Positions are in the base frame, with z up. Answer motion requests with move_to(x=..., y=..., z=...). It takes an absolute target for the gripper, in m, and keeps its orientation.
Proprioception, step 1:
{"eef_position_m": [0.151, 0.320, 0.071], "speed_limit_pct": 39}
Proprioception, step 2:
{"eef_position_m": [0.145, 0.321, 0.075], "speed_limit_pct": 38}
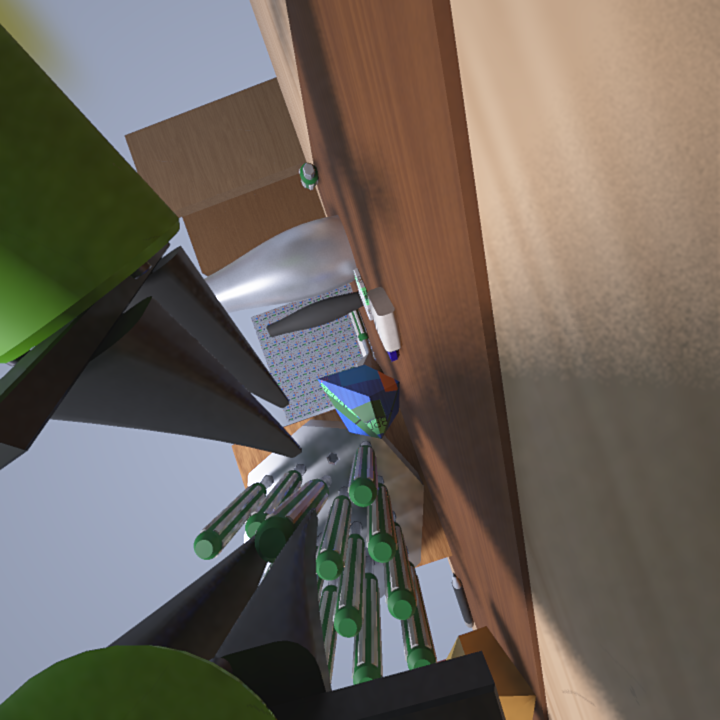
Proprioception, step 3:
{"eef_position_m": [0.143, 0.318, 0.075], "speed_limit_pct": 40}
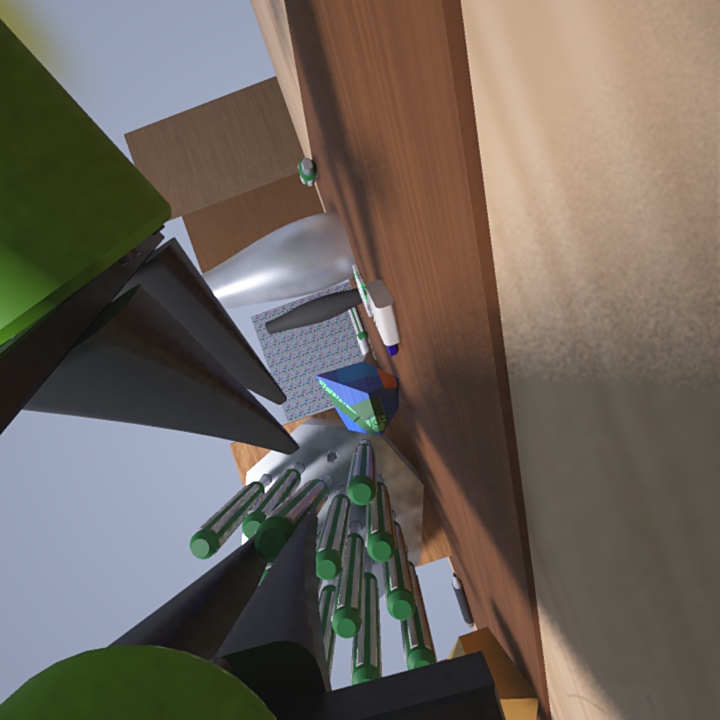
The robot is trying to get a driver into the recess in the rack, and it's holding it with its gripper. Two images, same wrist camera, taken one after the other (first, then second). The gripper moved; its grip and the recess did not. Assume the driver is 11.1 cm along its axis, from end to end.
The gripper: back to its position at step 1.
move_to(x=0.151, y=0.320, z=0.071)
